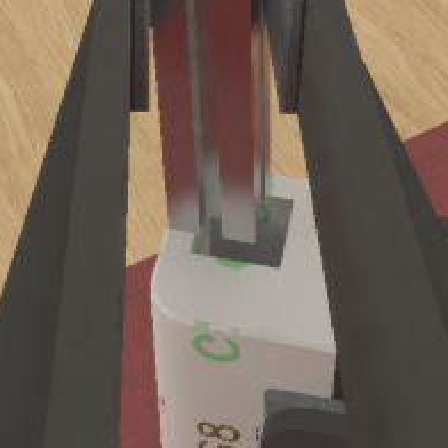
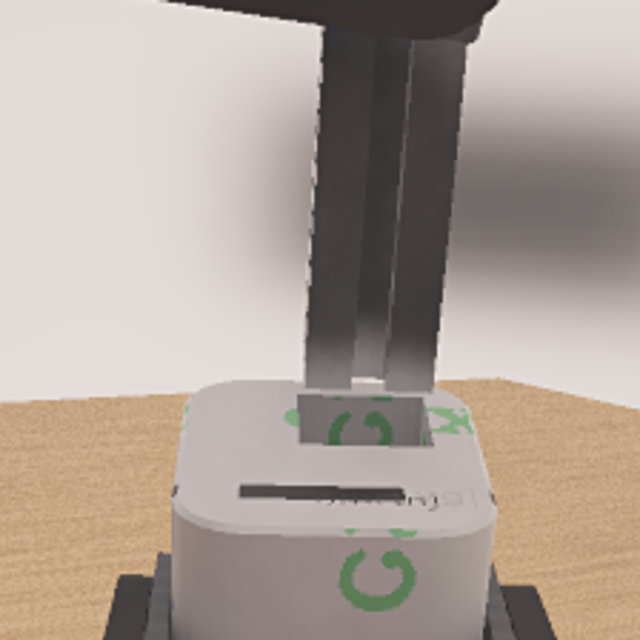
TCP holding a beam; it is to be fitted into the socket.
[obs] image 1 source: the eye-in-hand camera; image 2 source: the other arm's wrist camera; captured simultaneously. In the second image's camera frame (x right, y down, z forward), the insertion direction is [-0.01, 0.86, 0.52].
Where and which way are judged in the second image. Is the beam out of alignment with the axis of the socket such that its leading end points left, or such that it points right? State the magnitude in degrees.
Left, 0.7°
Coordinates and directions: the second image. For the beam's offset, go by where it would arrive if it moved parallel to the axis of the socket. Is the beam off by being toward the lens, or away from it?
Away from the lens, 2.7 mm.
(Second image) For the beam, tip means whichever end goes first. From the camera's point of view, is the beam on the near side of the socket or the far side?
The far side.
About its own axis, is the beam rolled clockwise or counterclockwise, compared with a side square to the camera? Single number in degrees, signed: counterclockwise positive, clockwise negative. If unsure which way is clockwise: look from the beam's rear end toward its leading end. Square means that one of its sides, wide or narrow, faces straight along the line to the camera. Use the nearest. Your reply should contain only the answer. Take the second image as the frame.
3.6
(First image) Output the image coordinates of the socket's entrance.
[243, 225]
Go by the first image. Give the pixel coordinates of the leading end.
[220, 203]
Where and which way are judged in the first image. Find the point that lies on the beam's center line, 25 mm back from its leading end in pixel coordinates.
[213, 41]
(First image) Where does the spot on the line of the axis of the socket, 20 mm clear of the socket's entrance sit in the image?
[244, 105]
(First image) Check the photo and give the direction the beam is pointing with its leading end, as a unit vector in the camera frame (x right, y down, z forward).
[0.08, 0.77, 0.63]
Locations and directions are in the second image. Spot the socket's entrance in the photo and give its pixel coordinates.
[363, 419]
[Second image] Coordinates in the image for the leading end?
[365, 369]
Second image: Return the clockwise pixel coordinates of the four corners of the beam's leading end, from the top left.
[303, 347], [423, 351], [432, 393], [303, 388]
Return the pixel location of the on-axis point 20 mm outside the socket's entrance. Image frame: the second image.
[379, 164]
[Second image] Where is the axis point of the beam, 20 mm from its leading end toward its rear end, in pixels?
[385, 109]
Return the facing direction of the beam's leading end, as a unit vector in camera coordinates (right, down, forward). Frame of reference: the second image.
[-0.02, 0.87, 0.49]
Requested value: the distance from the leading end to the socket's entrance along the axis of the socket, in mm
3.2 mm
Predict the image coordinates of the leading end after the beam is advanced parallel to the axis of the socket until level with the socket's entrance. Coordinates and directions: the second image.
[363, 407]
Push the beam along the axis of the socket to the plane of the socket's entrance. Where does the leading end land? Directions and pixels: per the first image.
[220, 221]
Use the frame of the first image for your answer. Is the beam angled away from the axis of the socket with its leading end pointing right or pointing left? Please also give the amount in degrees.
Right, 1.2°
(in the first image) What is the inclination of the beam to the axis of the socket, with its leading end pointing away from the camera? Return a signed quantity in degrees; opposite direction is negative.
-1.1
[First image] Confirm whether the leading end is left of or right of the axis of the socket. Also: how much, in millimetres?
Left, 2.6 mm
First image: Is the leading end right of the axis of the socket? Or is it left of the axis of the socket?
Left
